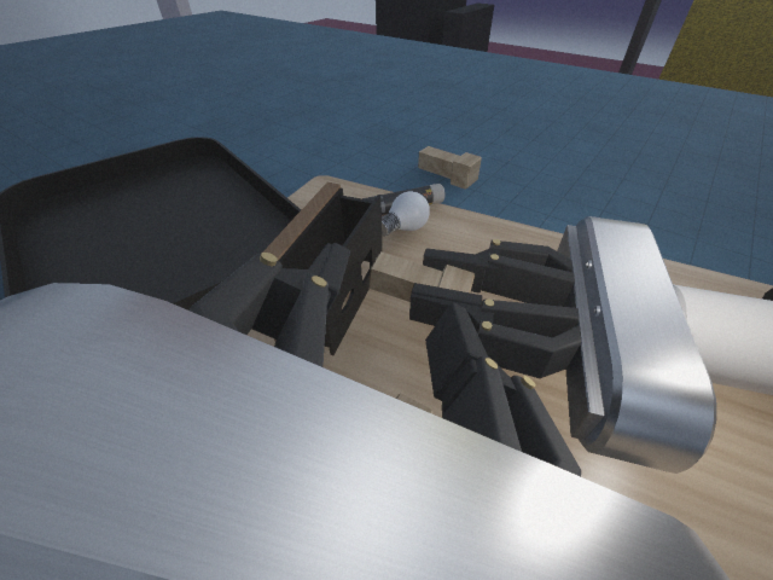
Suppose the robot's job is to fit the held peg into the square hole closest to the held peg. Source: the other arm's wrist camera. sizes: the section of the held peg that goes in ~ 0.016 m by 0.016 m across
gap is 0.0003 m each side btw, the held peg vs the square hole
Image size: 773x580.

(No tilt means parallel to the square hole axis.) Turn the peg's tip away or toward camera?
away

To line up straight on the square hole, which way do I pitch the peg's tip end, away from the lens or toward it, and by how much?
Away from the lens, 5°

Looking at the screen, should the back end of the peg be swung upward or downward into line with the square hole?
upward

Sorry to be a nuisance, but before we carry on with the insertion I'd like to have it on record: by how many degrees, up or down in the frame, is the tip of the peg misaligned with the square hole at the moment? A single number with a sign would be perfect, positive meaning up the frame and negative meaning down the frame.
+6°
